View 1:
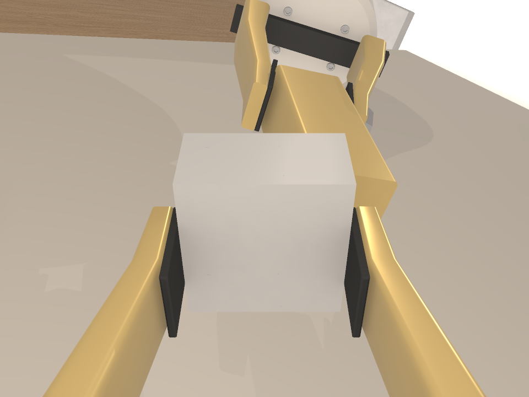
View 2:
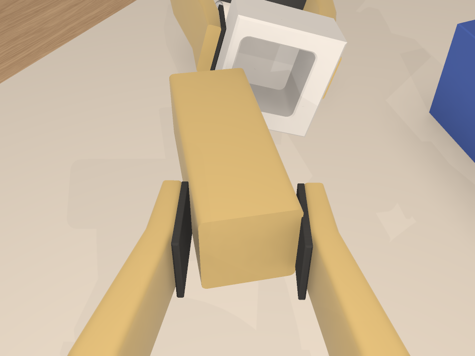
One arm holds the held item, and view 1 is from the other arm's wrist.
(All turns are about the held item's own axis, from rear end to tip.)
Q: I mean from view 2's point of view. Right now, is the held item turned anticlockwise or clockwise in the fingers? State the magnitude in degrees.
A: 0°
